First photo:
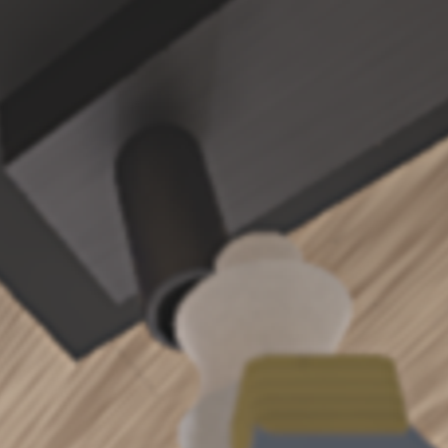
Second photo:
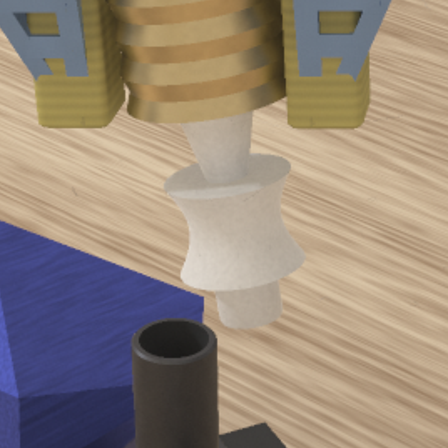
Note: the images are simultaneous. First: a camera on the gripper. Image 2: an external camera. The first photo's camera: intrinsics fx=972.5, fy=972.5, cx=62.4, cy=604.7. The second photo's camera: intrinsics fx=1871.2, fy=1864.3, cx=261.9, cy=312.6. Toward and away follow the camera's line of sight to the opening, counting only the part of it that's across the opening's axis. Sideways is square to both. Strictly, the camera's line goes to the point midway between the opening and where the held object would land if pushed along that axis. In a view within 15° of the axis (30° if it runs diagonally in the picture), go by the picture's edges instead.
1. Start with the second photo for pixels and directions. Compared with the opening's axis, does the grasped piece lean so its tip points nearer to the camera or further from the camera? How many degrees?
9° nearer
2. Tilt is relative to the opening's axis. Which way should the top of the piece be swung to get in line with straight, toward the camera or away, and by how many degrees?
Toward the camera, 9°
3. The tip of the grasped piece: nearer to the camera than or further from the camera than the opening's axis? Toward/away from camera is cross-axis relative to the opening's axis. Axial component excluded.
nearer
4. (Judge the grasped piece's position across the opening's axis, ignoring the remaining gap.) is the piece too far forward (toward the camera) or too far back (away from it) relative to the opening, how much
too far forward, 6.5 mm
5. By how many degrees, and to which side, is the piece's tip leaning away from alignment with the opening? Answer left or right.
9 degrees, right
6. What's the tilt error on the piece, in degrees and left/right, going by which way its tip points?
9° right
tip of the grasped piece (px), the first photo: (258, 263)
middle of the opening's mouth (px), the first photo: (196, 313)
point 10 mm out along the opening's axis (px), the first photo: (210, 367)
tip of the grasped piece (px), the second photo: (251, 316)
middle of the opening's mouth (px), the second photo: (174, 339)
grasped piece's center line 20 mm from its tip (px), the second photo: (229, 190)
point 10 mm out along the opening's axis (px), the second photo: (172, 283)
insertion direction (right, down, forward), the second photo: [0.00, 0.85, 0.53]
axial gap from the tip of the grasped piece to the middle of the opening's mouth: 7.9 mm
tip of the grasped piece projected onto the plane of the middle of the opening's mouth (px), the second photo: (252, 360)
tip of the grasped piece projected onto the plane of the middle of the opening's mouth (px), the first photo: (244, 220)
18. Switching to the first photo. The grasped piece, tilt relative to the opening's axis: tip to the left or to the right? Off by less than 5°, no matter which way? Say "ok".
right
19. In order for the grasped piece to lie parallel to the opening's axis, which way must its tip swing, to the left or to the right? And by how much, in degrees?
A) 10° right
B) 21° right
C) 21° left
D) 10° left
D
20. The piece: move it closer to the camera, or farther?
Farther
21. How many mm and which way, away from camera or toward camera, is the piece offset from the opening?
10.5 mm toward the camera.
